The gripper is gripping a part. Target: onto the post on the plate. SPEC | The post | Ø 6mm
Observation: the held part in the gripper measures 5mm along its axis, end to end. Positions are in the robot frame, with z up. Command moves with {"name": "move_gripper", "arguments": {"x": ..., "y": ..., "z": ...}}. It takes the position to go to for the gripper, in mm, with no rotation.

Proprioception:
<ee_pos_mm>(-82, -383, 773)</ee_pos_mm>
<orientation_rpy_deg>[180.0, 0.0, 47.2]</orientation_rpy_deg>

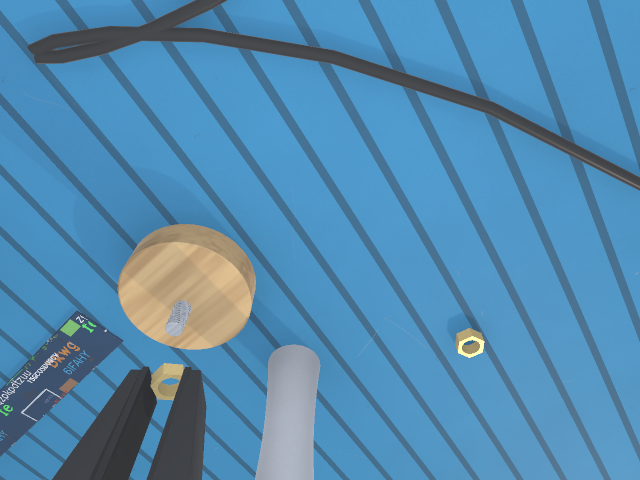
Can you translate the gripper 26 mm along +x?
{"name": "move_gripper", "arguments": {"x": -56, "y": -383, "z": 773}}

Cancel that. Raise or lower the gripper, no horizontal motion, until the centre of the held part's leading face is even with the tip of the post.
{"name": "move_gripper", "arguments": {"x": -82, "y": -383, "z": 756}}

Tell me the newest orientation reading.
[180.0, 0.0, 47.2]
